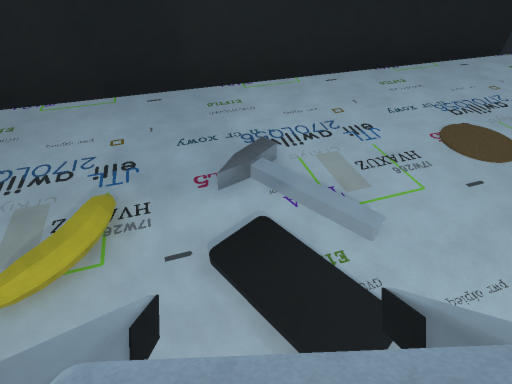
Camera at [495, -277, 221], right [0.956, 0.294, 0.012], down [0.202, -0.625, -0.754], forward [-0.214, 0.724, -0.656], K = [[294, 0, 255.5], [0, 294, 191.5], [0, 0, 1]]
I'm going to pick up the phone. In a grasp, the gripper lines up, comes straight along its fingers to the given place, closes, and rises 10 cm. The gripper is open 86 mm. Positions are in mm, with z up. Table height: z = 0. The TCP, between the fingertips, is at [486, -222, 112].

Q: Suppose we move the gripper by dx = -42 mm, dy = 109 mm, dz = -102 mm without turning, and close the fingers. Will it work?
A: No

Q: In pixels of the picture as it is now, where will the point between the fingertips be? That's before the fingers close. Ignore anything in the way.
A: [252, 243]

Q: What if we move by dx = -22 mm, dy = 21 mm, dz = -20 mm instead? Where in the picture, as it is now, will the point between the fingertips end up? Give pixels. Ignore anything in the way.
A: [238, 280]

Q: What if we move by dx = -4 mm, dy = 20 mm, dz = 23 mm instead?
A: [277, 232]
